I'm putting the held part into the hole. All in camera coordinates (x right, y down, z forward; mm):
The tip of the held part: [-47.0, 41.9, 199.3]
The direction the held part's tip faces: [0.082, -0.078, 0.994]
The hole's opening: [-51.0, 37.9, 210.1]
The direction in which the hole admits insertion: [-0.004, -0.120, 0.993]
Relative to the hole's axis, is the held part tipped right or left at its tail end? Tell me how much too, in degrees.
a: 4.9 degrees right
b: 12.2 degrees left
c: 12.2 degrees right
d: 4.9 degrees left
d

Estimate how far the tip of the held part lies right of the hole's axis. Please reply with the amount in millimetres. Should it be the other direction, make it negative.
+3.9

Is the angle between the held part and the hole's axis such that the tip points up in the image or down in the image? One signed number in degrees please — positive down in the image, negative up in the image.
+2.4

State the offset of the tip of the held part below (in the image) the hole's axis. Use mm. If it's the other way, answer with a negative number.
+2.7
